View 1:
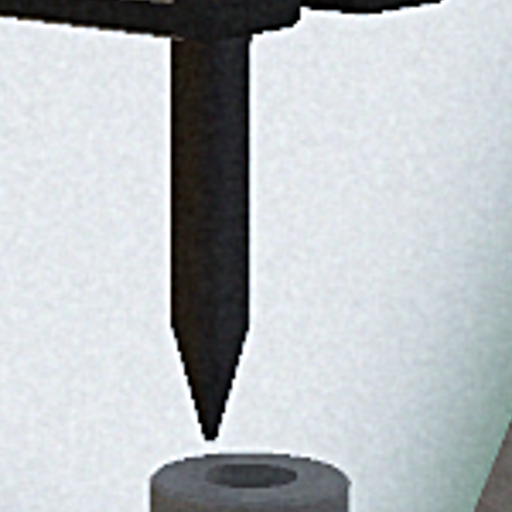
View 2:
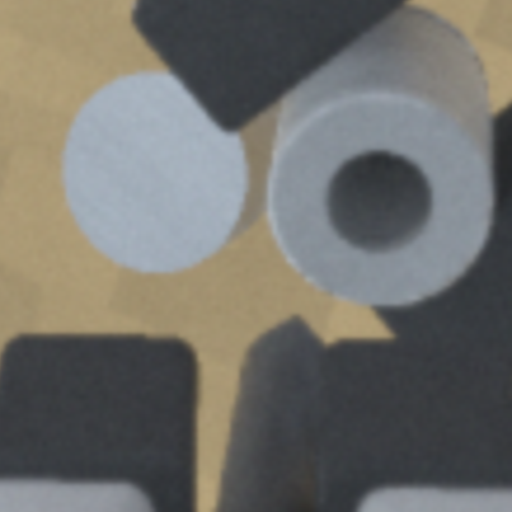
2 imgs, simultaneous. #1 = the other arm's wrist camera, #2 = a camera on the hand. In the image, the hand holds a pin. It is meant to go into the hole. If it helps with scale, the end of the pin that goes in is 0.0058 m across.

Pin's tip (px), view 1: (210,441)
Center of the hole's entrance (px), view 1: (249,475)
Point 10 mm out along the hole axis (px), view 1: (250,335)
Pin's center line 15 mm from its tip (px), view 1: (210,240)
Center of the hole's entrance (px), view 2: (379,202)
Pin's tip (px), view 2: (296,320)
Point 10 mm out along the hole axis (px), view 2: (375,254)
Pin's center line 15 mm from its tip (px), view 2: (282,410)
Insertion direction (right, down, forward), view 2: [0.09, -0.29, 0.95]
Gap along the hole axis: 0.2 mm
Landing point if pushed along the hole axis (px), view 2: (296,319)
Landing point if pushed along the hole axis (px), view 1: (210,443)

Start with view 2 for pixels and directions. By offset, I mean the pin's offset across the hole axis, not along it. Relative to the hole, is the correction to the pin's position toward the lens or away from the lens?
Toward the lens

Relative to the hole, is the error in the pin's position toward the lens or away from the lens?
Away from the lens

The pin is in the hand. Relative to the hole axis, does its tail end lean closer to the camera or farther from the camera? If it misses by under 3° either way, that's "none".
none

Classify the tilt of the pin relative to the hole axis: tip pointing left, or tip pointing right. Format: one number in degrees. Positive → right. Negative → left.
0

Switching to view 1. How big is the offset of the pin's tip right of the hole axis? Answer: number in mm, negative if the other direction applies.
-2.8
